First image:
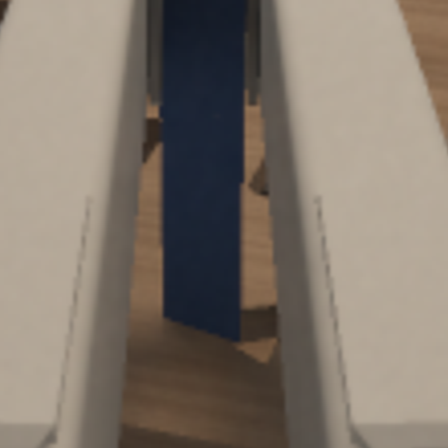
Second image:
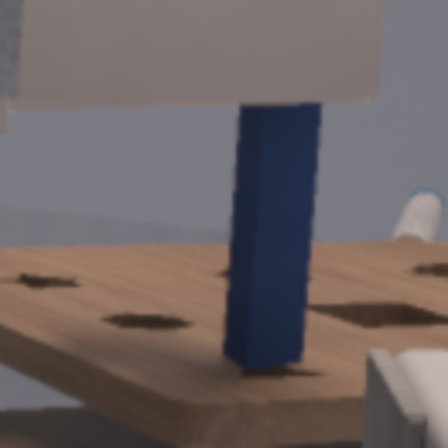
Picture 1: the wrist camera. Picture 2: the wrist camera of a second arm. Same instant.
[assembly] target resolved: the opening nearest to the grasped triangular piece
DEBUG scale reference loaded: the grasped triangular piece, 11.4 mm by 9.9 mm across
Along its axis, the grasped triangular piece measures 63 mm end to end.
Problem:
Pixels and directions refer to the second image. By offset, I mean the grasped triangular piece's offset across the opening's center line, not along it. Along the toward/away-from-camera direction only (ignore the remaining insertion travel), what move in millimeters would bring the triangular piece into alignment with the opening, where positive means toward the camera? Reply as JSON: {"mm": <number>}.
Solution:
{"mm": 4}
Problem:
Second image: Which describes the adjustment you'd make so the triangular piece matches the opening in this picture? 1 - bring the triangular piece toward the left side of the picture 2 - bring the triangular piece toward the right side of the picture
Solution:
2
